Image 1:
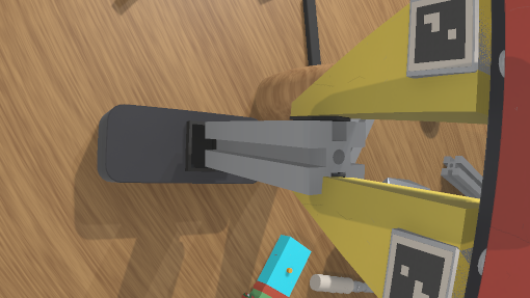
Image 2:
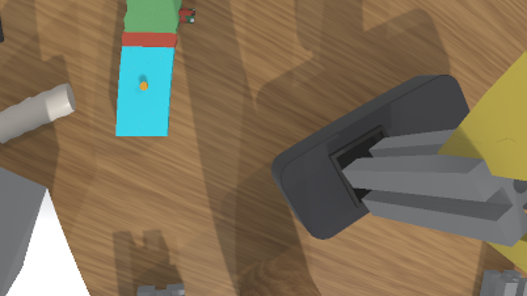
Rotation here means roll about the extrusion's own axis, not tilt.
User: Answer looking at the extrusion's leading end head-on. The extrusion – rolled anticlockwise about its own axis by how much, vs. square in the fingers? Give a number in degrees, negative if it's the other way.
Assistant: -5
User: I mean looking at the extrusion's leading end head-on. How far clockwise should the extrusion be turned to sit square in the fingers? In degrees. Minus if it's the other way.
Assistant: -5
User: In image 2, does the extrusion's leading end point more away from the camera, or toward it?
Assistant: away
